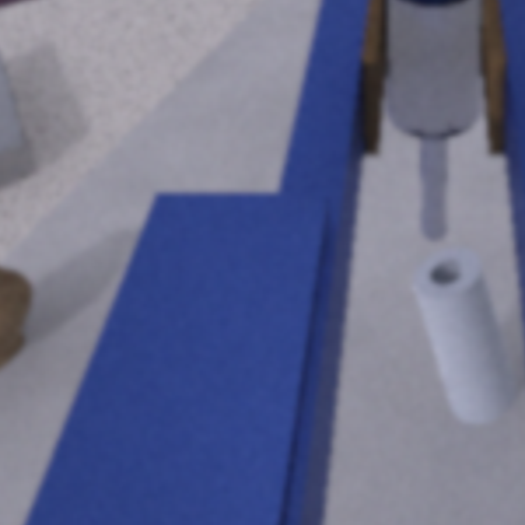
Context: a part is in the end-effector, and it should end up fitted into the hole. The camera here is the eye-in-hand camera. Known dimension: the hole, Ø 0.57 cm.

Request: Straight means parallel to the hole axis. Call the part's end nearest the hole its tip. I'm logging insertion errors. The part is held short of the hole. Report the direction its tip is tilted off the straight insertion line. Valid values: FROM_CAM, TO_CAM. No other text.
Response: FROM_CAM
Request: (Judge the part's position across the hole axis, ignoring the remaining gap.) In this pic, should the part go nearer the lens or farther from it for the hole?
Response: Farther
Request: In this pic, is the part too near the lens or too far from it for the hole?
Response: Too near
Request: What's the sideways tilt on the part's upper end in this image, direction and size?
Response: Right, 13°
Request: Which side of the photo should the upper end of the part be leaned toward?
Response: The left.
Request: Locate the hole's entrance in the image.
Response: [447, 272]
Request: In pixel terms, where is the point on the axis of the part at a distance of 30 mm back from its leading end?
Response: [434, 67]
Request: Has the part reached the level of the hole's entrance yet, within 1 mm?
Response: no
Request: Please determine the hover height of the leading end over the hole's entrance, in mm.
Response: 8.4 mm
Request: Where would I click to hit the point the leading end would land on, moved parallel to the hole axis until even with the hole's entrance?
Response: [447, 277]
